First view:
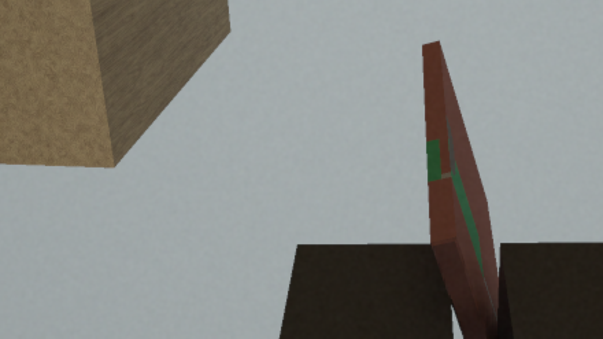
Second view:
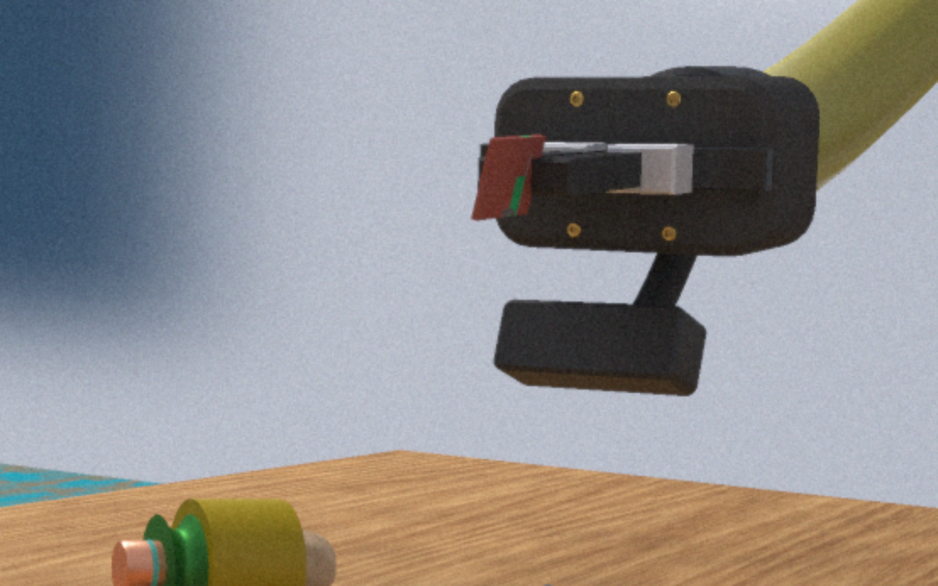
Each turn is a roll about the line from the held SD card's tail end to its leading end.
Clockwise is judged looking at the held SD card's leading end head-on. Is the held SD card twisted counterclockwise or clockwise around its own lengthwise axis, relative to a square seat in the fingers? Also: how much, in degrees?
14.4° clockwise
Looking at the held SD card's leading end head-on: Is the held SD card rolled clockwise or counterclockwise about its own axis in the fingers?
clockwise
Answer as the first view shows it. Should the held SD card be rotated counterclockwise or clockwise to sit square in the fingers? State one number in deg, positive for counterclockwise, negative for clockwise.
-14.4
